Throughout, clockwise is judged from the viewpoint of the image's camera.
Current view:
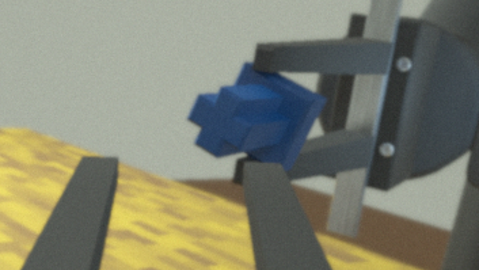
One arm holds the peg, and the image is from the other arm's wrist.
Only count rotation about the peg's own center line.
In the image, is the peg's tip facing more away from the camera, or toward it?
toward
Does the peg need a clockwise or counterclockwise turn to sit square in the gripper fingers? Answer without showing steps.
counterclockwise
